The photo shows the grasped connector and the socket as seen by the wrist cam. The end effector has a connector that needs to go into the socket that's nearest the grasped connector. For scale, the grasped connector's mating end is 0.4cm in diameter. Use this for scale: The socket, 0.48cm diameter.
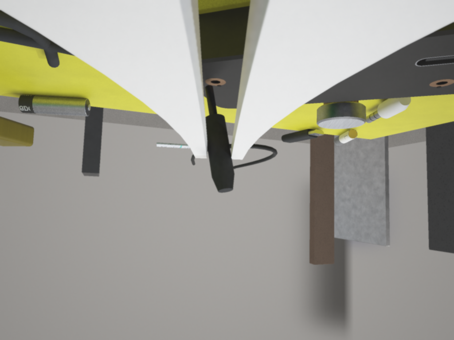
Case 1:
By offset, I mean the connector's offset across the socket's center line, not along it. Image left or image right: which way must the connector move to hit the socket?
Image right
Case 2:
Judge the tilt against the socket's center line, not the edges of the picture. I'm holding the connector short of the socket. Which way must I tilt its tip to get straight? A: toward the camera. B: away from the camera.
A
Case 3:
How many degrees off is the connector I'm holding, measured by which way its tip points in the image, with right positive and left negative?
-10°
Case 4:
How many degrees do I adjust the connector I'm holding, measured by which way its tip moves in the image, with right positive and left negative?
10°
